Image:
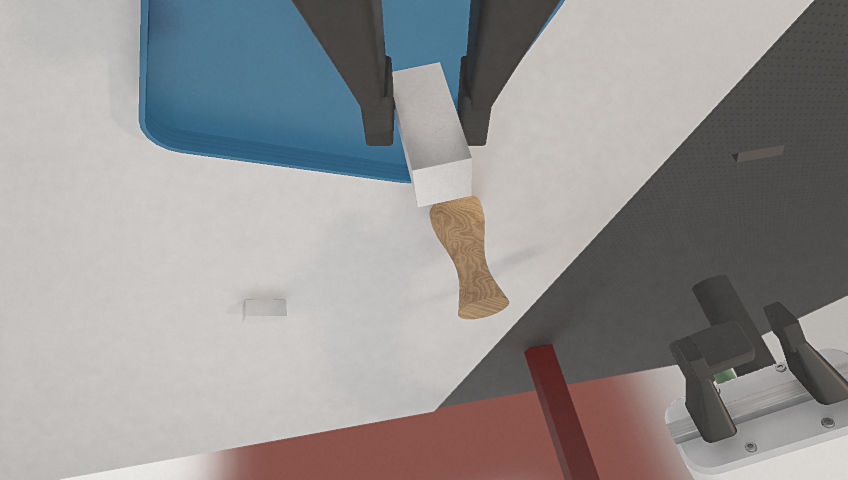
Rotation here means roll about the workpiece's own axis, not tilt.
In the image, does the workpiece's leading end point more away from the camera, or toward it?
away
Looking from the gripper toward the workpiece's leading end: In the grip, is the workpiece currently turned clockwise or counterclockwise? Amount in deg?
12° counterclockwise
